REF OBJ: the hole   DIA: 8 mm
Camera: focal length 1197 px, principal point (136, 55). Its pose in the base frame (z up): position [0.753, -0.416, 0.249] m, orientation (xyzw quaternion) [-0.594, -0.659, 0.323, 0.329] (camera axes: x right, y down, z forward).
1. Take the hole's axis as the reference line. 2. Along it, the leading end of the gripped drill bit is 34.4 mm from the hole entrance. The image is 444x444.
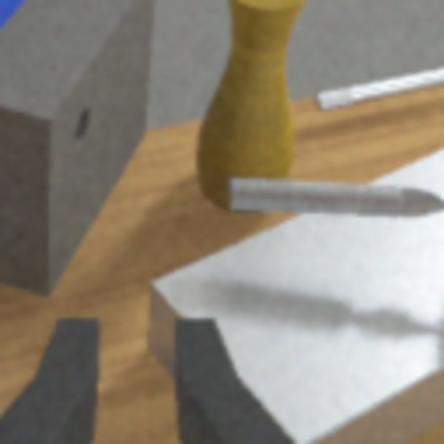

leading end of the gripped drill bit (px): (228, 193)
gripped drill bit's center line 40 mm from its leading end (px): (421, 203)
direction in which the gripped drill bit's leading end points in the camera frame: [-1.00, -0.04, 0.08]
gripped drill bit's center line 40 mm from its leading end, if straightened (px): (418, 246)
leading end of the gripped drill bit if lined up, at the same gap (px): (234, 168)
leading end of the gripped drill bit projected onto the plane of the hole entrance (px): (78, 150)
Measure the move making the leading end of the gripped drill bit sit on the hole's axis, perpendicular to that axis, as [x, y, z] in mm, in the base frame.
[-2.0, 0.6, 5.2]
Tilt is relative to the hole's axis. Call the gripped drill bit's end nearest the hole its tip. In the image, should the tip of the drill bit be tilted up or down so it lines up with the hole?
up
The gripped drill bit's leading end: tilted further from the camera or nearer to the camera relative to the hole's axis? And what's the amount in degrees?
nearer, 9 deg
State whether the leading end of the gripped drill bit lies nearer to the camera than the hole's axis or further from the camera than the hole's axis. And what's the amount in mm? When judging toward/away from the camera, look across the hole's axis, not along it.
Can't tell exactly from this view: probably between 1 mm nearer and 11 mm further. I'd look again from closer, or from another side.
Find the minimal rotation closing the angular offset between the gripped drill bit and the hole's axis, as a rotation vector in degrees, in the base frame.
[-3, 1, -15]
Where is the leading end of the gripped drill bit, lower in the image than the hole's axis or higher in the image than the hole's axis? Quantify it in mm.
lower, 5 mm
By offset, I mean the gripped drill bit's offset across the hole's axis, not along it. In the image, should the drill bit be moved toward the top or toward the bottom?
Top
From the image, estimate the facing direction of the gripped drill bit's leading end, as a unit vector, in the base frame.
[-0.02, -1.00, -0.06]
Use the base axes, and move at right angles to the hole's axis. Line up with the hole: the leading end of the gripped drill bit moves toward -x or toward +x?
-x
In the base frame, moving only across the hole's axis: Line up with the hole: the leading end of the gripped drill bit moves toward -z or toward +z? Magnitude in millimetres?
+z, 5 mm
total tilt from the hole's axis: 15 deg
